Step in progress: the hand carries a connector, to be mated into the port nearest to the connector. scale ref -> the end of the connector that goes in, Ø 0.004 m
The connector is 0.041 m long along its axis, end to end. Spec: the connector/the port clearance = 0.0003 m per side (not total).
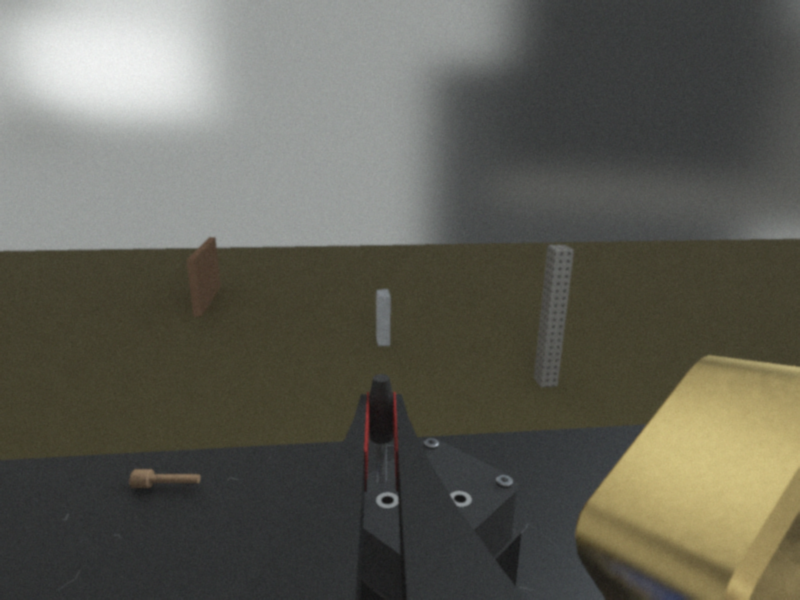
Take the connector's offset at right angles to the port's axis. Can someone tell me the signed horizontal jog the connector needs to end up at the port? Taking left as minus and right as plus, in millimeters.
+2.2 mm

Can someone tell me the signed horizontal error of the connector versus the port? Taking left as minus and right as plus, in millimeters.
-2.2 mm

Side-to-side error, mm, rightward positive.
-2.2 mm

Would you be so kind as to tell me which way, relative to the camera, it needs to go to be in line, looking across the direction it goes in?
Toward the camera

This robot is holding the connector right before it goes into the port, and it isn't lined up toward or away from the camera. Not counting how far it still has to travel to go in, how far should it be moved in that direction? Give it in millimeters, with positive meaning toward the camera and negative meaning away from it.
+2.5 mm

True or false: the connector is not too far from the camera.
False
